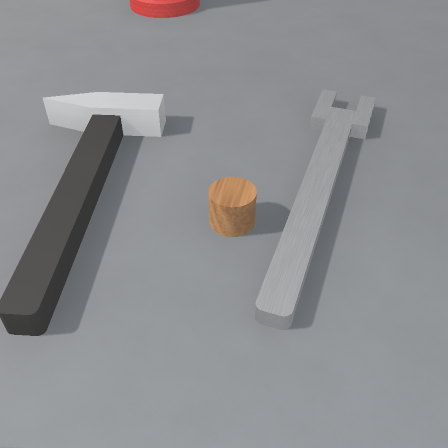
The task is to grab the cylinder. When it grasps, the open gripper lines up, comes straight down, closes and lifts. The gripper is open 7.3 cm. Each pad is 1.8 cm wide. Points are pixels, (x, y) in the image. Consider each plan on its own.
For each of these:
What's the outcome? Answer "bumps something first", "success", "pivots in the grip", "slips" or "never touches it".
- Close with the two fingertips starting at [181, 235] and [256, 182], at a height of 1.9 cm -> success
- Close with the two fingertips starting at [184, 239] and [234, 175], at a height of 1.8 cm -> success
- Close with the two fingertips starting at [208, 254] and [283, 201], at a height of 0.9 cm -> bumps something first
